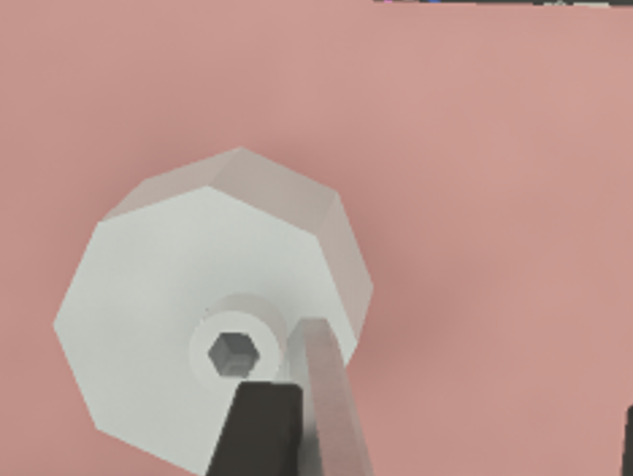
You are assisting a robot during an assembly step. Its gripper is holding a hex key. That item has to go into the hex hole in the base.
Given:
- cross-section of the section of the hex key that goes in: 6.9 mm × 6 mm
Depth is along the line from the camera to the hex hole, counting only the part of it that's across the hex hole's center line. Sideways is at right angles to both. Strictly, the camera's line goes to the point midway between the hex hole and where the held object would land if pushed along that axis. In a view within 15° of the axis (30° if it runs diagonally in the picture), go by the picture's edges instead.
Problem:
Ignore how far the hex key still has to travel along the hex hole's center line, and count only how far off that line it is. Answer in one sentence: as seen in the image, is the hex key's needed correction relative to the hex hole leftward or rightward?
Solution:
Its needed correction is leftward.

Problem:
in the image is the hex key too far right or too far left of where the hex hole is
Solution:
too far right

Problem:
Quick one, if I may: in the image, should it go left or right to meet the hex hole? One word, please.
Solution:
left

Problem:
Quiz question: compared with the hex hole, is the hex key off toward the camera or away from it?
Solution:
Toward it

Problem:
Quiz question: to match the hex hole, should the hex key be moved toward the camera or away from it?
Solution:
Away from it

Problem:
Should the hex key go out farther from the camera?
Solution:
Yes

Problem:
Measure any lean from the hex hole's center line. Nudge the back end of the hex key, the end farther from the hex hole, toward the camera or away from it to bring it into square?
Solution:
Away from it

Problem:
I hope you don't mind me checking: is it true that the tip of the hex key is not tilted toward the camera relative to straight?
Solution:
Yes

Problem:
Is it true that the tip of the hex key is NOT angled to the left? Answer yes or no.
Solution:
no
